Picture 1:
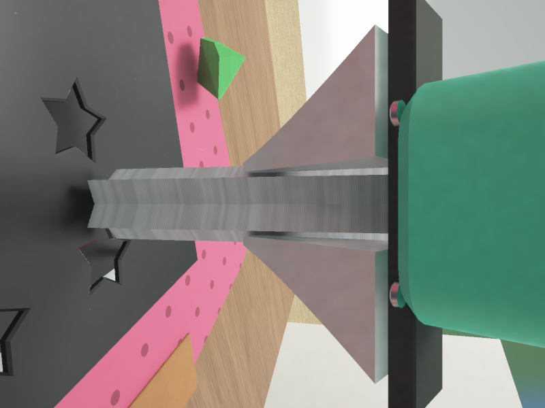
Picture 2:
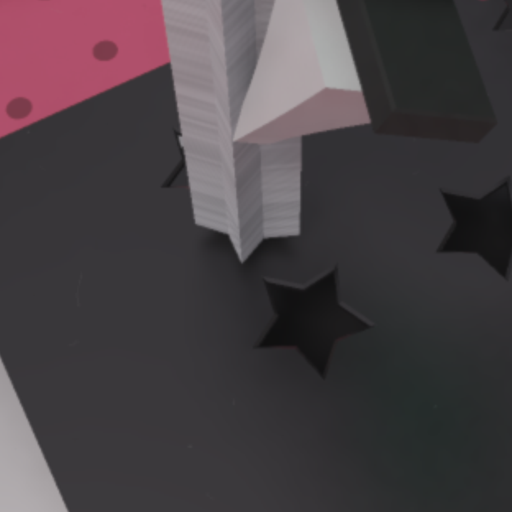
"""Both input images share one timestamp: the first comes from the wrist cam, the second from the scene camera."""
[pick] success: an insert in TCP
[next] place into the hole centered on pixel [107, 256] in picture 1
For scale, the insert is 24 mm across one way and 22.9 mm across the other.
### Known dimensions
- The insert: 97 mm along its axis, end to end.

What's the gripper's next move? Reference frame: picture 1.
Twist the insert 18° anticlockwise, as seen from its rear end. Shift the insert 18.1 mm toward the bottom of the picture and 6.8 mm away from the viewer. Then guide it straight in.
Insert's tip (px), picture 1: (106, 203)
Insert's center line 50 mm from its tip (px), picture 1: (246, 203)
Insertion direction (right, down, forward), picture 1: [-0.96, 0.00, 0.26]
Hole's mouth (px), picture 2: (215, 161)
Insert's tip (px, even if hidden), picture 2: (249, 216)
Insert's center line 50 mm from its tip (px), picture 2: (241, 93)
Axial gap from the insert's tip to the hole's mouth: 3.7 mm
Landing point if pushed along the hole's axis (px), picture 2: (250, 224)
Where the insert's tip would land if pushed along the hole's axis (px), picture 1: (96, 203)
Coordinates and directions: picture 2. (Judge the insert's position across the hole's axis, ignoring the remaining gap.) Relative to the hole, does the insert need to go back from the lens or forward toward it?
Back from the lens, 17.9 mm.
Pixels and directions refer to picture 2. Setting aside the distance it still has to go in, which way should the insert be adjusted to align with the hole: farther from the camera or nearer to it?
Farther
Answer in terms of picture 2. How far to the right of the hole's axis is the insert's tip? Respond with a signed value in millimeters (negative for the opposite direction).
7.1
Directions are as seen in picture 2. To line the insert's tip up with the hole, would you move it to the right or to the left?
Left
